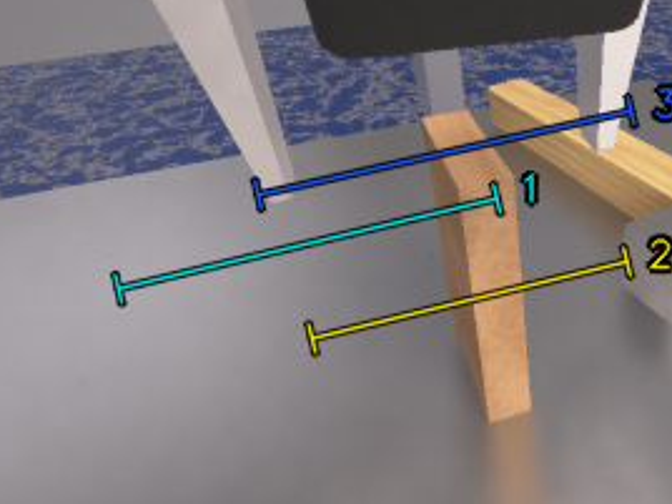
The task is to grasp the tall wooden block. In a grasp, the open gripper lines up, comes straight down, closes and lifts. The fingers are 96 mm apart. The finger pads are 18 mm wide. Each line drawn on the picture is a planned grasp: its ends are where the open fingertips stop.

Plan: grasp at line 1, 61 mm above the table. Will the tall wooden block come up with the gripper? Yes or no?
No
